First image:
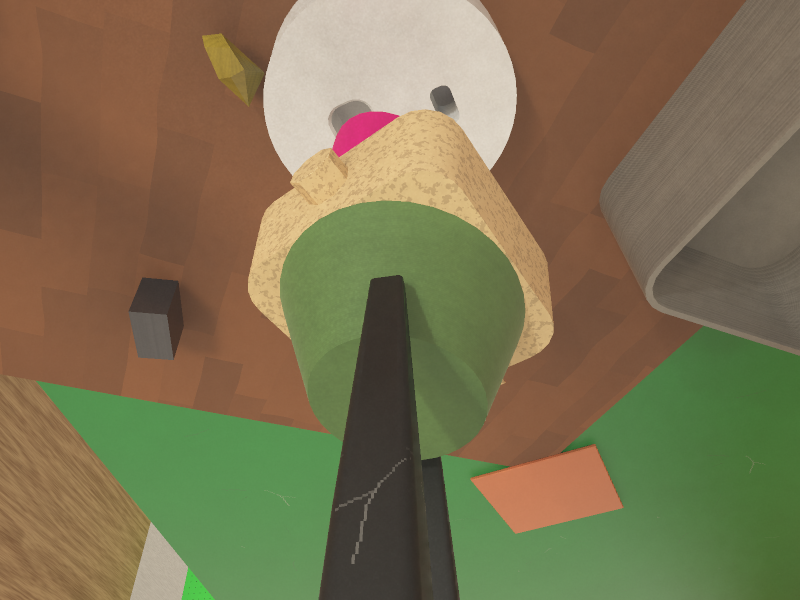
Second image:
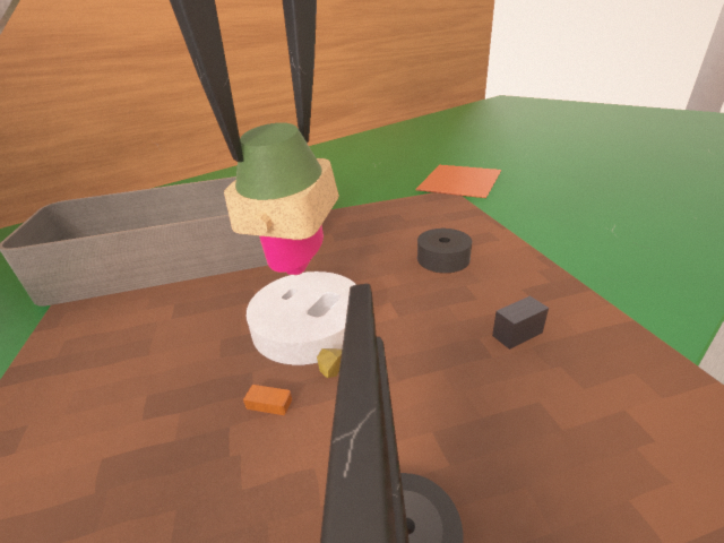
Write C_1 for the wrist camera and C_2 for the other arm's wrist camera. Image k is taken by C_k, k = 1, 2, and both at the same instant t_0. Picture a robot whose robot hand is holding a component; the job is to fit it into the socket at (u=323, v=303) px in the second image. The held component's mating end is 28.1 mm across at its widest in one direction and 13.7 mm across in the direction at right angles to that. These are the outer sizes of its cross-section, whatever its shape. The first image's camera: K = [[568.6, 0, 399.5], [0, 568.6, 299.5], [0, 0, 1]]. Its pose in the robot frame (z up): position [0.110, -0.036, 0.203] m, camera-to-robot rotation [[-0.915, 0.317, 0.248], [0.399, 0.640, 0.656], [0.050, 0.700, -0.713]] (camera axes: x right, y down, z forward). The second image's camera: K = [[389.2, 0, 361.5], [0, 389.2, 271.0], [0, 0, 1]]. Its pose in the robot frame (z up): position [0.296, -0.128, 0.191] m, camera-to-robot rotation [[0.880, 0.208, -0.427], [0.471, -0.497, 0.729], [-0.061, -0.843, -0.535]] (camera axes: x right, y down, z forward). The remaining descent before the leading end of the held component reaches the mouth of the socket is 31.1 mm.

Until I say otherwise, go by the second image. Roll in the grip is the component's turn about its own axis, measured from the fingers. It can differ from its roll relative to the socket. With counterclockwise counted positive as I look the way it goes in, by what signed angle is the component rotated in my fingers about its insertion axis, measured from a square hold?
26°
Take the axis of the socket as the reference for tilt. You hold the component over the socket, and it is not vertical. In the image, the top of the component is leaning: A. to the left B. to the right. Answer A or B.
A
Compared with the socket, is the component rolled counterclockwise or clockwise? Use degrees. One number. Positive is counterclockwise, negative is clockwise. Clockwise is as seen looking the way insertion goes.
12
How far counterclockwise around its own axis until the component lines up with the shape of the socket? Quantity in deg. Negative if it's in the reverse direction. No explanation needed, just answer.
-12
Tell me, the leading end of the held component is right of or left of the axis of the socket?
left
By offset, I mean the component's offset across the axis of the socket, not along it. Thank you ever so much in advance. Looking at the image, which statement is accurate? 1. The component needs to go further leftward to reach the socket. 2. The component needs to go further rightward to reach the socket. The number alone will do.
2
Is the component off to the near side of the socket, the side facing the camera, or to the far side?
far
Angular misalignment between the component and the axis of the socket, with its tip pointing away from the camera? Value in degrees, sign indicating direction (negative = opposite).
7
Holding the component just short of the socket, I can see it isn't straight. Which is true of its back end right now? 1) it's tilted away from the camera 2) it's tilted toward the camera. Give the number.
2
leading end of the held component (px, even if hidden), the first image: (410, 173)
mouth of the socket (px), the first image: (363, 141)
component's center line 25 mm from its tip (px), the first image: (408, 214)
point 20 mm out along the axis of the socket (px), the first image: (363, 171)
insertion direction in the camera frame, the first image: [-0.05, -0.70, 0.71]
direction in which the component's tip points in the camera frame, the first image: [0.04, -0.62, 0.78]
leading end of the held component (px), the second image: (300, 262)
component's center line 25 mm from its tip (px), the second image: (293, 233)
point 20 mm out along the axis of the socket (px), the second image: (319, 281)
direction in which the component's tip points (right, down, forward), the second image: [0.08, 0.76, 0.64]
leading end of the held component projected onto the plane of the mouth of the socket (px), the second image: (306, 298)
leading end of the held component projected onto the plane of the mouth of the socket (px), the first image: (405, 125)
